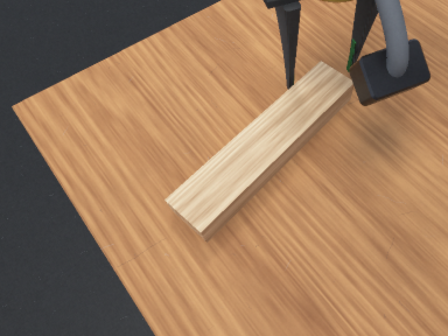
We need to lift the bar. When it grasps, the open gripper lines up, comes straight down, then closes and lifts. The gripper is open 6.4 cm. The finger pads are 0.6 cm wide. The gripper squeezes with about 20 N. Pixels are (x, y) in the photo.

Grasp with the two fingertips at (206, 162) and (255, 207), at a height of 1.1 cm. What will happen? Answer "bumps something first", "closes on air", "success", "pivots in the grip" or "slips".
success
